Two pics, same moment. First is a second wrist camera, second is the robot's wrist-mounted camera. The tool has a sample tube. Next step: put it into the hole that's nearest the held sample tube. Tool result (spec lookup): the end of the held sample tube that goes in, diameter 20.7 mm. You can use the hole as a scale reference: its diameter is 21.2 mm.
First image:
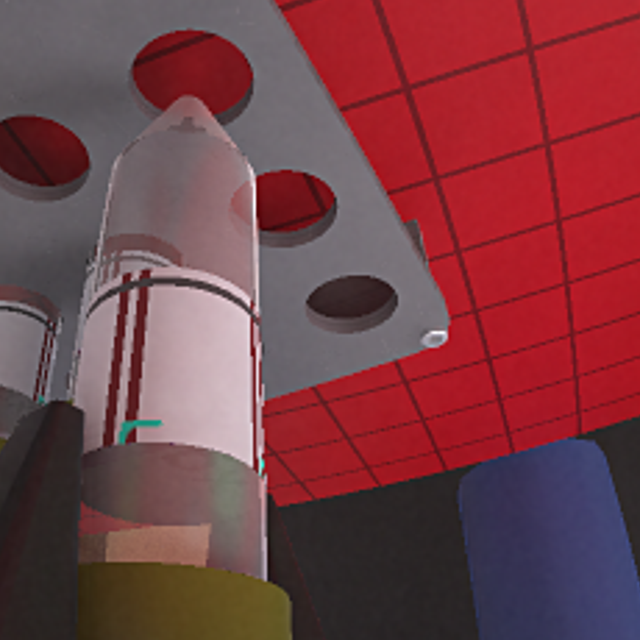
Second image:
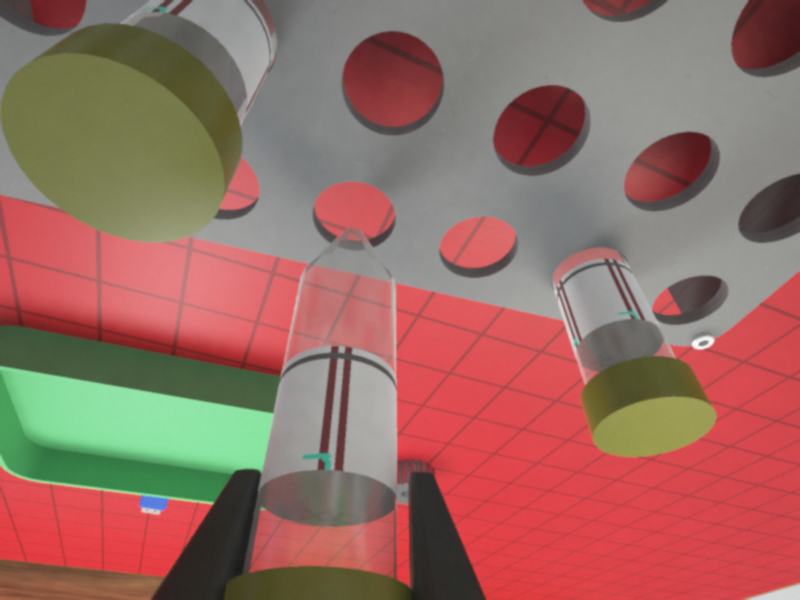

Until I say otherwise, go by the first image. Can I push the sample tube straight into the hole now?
Yes. It's lined up and straight, so push it straight in.
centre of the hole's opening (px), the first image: (191,83)
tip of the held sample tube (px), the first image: (188,108)
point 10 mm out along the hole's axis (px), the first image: (188,119)
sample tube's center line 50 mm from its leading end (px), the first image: (170,372)
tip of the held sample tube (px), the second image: (352,235)
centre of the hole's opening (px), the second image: (354,218)
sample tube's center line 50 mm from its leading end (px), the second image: (336,415)
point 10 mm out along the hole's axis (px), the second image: (351,242)
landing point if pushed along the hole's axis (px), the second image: (354,218)
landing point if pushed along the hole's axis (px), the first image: (190,83)
